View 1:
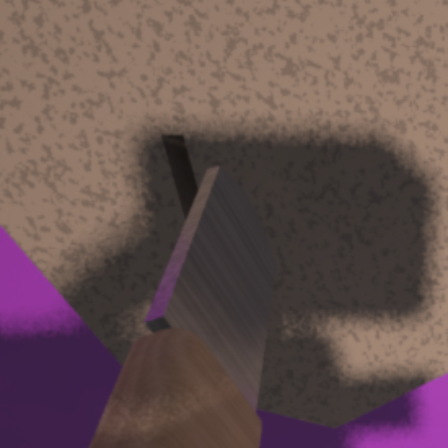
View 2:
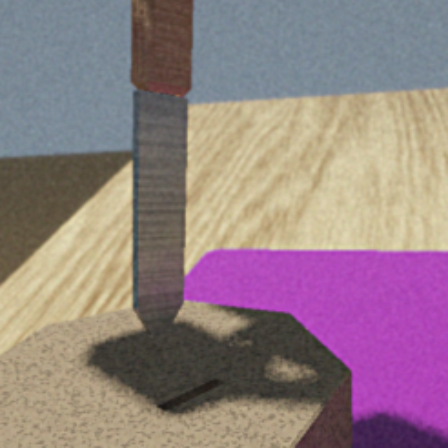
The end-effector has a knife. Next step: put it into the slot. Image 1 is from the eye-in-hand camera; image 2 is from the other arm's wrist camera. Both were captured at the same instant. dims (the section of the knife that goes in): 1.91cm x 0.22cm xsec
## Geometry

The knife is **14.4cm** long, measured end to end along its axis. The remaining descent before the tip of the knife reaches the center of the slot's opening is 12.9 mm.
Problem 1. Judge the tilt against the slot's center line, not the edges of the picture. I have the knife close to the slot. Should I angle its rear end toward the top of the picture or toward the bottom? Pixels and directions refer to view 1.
Top
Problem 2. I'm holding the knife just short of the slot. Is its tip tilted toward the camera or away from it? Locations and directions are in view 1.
Away from the camera.
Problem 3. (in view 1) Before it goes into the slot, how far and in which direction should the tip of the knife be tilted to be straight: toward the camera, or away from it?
3° toward the camera
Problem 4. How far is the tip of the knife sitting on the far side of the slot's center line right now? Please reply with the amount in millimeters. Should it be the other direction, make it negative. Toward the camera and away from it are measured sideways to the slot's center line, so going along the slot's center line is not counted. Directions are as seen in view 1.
-13.8
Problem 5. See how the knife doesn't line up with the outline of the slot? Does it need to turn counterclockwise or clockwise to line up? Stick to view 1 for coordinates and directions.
clockwise
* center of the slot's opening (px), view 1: x=187, y=190
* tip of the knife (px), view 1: x=247, y=203
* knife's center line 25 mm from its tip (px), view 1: x=233, y=258
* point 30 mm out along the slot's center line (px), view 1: x=121, y=207
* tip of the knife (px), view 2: x=158, y=334
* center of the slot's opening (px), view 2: x=191, y=394
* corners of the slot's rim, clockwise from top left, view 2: x=156, y=406, x=216, y=377, x=225, y=382, x=165, y=411
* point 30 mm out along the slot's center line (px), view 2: x=178, y=289
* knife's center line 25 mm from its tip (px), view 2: x=159, y=241
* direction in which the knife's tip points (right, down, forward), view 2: [-0.04, 0.96, 0.29]
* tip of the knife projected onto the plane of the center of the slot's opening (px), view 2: x=164, y=375
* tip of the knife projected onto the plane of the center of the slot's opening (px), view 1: x=265, y=196
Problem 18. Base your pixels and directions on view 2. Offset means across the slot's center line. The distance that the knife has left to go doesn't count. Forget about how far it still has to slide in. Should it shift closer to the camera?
Yes
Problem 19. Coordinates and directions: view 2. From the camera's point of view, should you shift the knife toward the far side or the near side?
The near side
